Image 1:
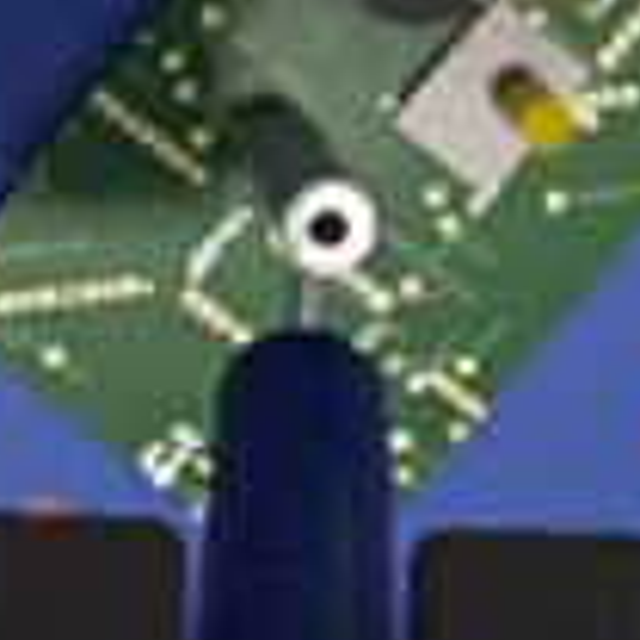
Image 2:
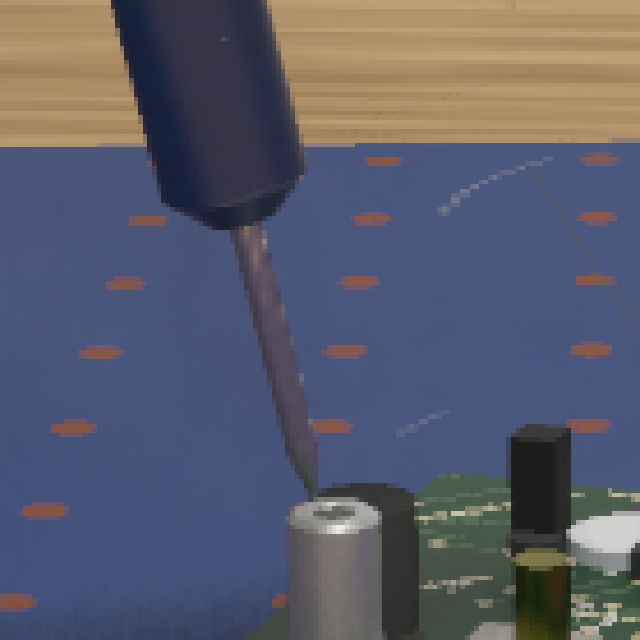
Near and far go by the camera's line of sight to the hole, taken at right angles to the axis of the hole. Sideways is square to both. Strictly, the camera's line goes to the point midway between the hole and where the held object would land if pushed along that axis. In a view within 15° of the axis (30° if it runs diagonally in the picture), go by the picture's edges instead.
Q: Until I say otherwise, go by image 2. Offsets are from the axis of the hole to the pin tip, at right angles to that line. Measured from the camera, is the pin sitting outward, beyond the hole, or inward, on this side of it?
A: Inward
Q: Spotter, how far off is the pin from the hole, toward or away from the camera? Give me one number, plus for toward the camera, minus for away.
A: +2.0 mm
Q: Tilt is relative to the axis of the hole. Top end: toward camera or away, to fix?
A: away
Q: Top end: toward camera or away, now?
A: toward
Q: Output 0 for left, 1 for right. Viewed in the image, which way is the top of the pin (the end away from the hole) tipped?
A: 0
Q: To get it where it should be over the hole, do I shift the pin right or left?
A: right
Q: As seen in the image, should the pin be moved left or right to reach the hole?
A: Right
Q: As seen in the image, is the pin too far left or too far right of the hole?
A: Too far left
